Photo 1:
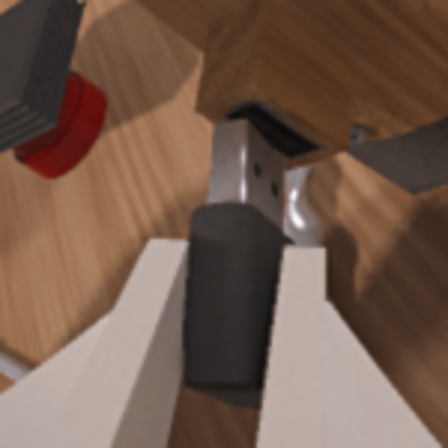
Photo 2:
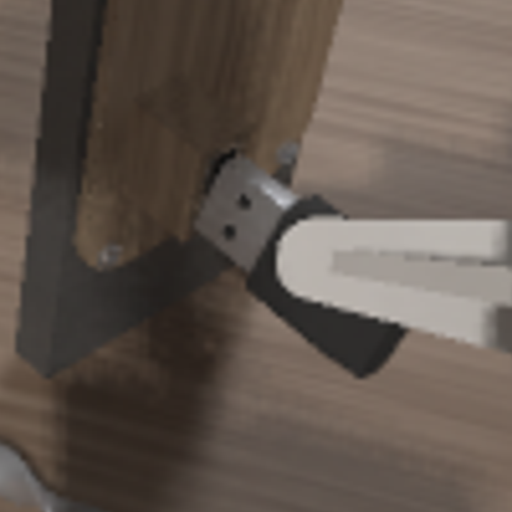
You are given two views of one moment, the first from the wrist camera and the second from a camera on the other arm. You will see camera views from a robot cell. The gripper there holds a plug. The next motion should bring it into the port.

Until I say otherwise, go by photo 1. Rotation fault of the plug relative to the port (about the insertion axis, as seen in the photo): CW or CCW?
CW
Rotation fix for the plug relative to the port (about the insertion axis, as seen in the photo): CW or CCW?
CCW
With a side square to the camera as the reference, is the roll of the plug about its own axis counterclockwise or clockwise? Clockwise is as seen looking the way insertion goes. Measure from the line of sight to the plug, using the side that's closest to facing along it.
Counterclockwise
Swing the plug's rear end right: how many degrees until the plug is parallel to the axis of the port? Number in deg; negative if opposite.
-3
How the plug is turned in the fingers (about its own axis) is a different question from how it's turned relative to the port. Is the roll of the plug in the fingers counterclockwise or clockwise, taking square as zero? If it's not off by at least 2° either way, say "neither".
Counterclockwise
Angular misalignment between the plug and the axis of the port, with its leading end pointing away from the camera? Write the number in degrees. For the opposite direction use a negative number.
-1
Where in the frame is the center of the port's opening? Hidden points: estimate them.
(273, 132)
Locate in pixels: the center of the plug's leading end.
(250, 143)
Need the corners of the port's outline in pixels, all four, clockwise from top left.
(223, 115), (255, 103), (321, 147), (290, 158)
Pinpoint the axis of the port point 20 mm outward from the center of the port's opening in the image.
(261, 277)
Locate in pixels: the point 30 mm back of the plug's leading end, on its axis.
(243, 374)
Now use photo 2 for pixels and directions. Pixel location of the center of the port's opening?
(218, 184)
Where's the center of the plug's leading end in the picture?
(217, 190)
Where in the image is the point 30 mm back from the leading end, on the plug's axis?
(380, 322)
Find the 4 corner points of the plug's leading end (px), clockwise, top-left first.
(224, 160), (243, 154), (209, 219), (190, 225)
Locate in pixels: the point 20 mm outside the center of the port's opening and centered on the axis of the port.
(322, 266)
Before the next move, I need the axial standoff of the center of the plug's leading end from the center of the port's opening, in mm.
2 mm
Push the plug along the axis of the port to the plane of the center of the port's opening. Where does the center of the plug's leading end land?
(208, 183)
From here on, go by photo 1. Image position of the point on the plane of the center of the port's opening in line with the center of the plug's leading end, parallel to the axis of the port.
(251, 131)
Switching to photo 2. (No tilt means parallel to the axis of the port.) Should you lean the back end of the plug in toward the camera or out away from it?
toward
